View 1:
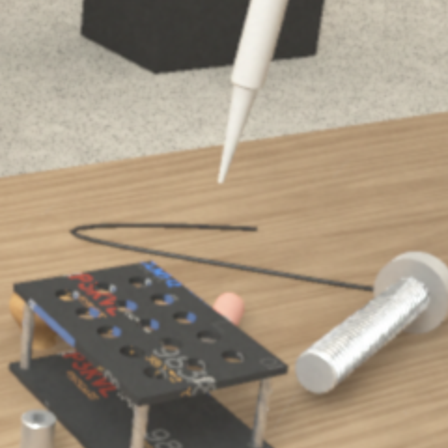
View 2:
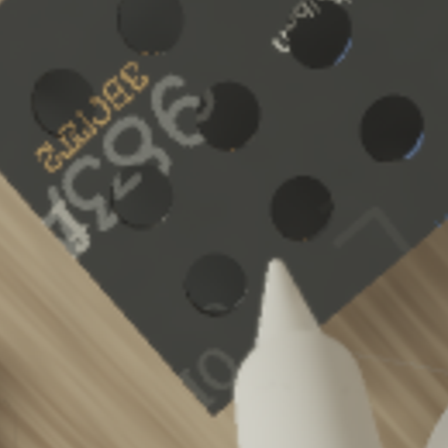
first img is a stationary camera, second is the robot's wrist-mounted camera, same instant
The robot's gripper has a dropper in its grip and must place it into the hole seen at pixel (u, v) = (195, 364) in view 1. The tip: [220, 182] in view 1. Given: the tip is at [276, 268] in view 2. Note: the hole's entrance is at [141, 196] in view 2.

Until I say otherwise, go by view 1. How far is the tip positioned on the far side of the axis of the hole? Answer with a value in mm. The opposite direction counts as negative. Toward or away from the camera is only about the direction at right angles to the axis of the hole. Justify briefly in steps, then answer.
Tip at [220, 182], hole at [195, 364]
Gap along the axis ≈ 68.8 mm
Pushed straight in, it lands at [200, 342]
Its miss has a component of 22.6 px farther from the camera
Scale that way ≈ 1.18 px/mm
Offset = 22.6 / 1.18 = 19.2 mm
Answer: 19.2
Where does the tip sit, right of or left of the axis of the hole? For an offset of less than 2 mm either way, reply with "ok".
ok
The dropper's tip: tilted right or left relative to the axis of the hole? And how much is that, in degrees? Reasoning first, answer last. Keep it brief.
Tip at [220, 182]
50 mm back along its center line: [254, 55]
If it were straight, that would be at [237, 53]
The difference has a component of 17.6 px right
At about 2.77 px/mm, that's 17.6 / 2.77 = 6.4 mm
Its tail end leans asin(6.4 / 50) = 7° that way, so its tip points left
Answer: 7 degrees left
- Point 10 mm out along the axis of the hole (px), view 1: [198, 341]
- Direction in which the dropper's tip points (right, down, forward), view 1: [-0.20, 0.87, 0.45]
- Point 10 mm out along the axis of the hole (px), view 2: [138, 205]
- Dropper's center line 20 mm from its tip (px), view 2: [286, 324]
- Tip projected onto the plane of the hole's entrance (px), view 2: [262, 192]
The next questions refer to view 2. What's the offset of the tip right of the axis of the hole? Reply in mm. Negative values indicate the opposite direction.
19.2
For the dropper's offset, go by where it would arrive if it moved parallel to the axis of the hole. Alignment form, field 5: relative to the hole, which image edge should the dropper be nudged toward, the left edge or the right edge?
Left edge
